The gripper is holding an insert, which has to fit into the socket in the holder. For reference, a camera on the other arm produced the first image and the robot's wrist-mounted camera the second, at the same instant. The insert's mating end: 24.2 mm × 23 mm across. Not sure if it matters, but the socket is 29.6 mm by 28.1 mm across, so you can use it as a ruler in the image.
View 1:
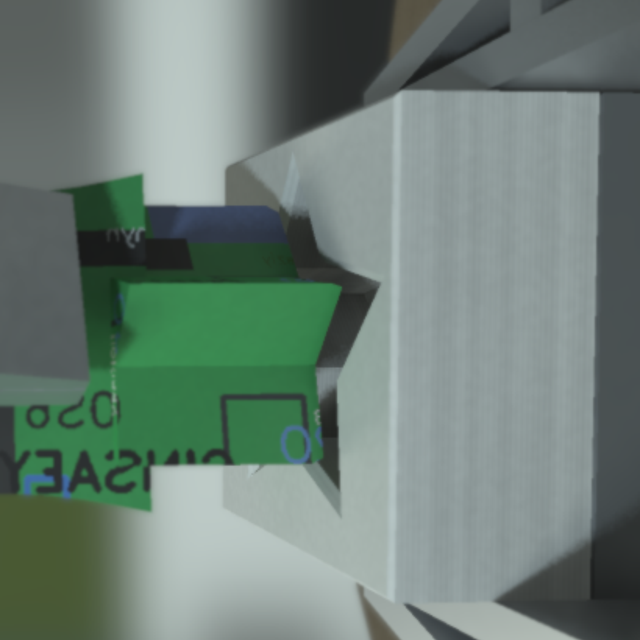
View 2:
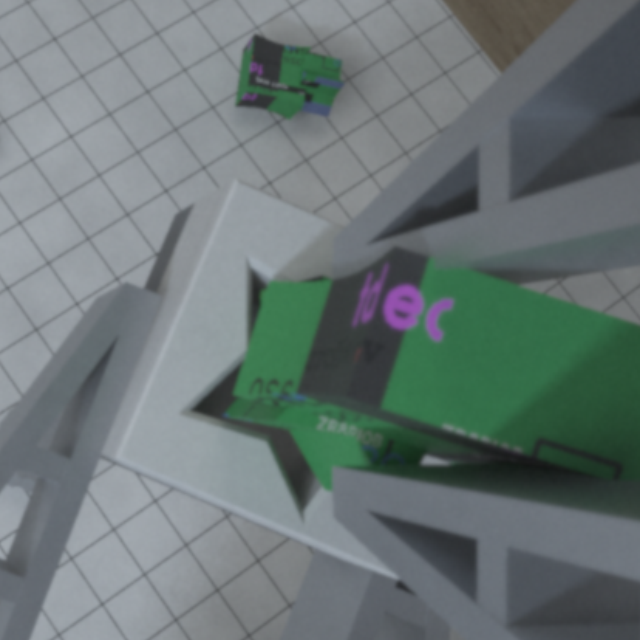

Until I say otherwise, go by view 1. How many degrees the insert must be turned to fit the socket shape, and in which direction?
6° clockwise
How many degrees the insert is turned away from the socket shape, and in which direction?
6° counterclockwise
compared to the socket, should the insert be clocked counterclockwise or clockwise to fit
clockwise
